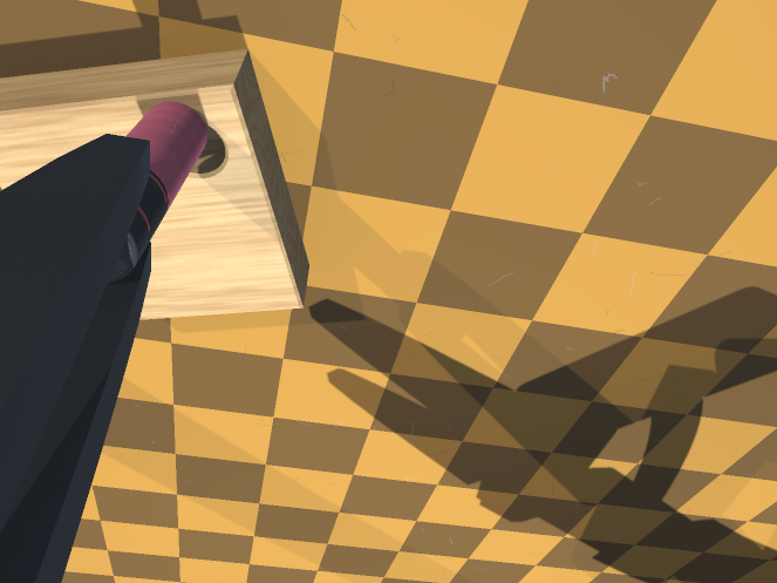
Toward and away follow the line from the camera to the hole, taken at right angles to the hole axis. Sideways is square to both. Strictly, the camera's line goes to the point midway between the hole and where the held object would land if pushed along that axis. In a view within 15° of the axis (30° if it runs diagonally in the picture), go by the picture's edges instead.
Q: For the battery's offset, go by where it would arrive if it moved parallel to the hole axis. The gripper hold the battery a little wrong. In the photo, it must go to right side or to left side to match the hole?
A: Right side
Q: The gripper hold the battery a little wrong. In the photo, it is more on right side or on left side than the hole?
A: Left side
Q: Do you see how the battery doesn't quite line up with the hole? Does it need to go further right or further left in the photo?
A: It needs to go further right.
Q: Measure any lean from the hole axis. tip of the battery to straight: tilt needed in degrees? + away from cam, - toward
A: -10°
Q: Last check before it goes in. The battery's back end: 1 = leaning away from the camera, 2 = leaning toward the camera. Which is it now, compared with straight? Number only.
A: 2
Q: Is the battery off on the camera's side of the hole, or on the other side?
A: the camera's side
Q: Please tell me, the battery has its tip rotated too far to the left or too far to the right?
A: Too far to the right.
